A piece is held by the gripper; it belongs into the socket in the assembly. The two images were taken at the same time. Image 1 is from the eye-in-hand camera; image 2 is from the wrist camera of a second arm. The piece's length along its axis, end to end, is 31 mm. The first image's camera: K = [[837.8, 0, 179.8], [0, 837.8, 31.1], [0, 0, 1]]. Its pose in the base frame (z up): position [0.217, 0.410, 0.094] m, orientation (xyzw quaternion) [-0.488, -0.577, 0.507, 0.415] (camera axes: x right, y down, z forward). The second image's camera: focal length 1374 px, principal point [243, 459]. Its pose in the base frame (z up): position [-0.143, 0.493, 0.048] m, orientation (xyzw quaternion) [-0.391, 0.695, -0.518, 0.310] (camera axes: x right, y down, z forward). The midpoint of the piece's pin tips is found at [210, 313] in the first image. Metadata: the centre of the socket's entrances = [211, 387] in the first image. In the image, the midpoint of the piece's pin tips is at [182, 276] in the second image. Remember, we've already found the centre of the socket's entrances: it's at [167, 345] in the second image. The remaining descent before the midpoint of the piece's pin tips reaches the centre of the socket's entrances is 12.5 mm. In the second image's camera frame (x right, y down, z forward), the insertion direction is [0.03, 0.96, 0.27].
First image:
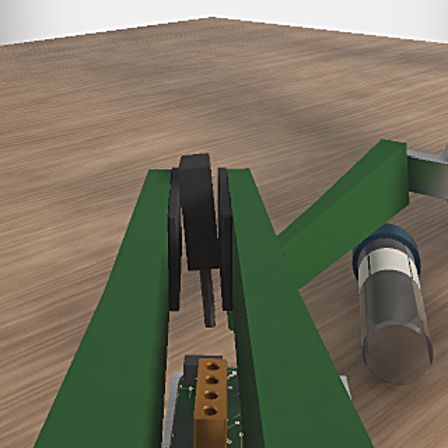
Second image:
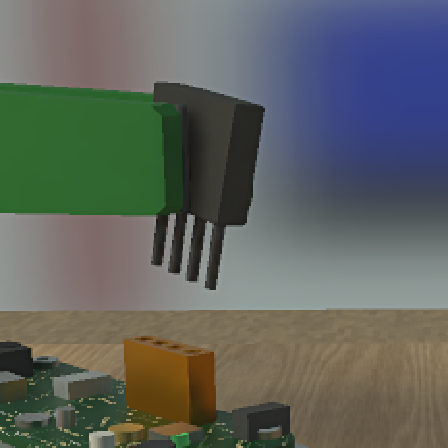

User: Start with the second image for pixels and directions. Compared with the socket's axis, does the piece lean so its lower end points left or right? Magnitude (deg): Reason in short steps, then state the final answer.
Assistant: Lower end at [182, 276]
30 mm back along its center line: [208, 96]
If it were straight, that would be at [175, 93]
The difference has a component of 32.1 px right
At about 6.16 px/mm, that's 32.1 / 6.16 = 5.2 mm
Its rear end leans asin(5.2 / 30) = 10° that way, so its lower end points left
Answer: Left, 10°
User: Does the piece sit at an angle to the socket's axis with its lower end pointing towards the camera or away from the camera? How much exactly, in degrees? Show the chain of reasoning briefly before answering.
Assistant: If it were straight, the piece would be seen about 82° from end-on
It's seen about 77° from end-on
Its rear end leans 82 - 77 = 5° towards the camera, so its lower end points away from the camera
Answer: Away, 5°
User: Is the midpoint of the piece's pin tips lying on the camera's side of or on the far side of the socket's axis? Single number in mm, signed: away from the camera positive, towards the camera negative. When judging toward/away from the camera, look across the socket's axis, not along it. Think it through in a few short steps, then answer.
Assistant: The second image: lower end at [182, 276], socket at [167, 345]
The first image: lower end at [210, 313], socket at [211, 387]
Let g be the gap along the axis, d the offset away from the second image's camera, and s the offset to the right in the second image
s ≈ 3.1 mm
In the second image it looks 11.5 mm out along the axis: 0.98 g + 0.19 d = 11.5
In the first image it looks 13.4 mm out along the axis: 0.86 g - 0.42 d + 0.3 s = 13.4
Solving: g = 12.5 mm, d = -4.1 mm
Answer: -4.1
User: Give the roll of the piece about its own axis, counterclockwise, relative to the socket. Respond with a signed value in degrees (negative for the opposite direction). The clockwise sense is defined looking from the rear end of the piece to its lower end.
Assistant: 3
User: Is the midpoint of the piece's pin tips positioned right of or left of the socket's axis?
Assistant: Right
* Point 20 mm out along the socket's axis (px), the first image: [210, 289]
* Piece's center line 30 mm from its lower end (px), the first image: [194, 162]
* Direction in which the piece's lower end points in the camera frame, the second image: [-0.15, 0.93, 0.34]
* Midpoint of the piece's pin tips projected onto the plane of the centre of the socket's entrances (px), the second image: [185, 349]
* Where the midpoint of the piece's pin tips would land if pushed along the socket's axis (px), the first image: [210, 372]
